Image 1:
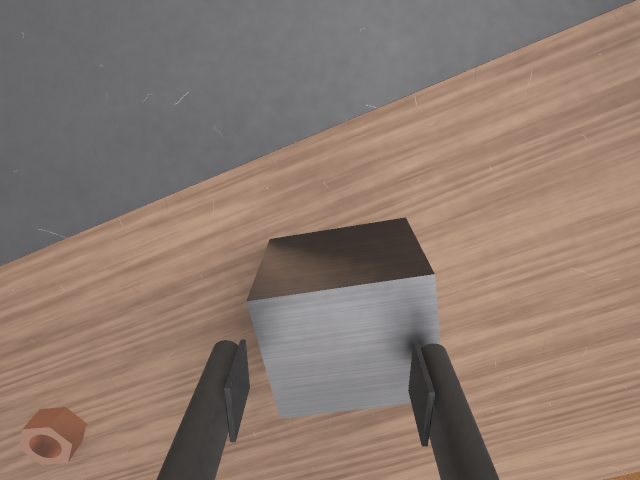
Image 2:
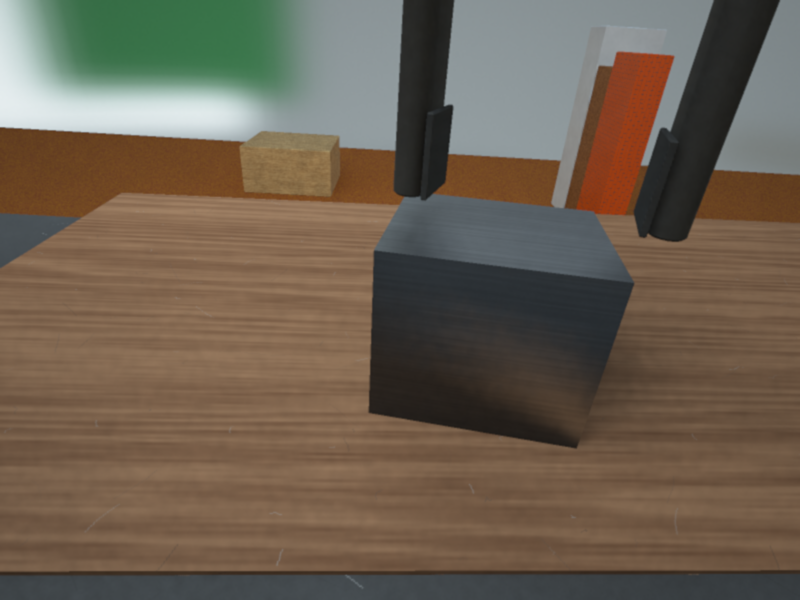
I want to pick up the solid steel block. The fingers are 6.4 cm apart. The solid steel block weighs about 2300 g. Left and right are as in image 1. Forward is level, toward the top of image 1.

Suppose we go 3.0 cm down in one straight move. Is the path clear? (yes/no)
no
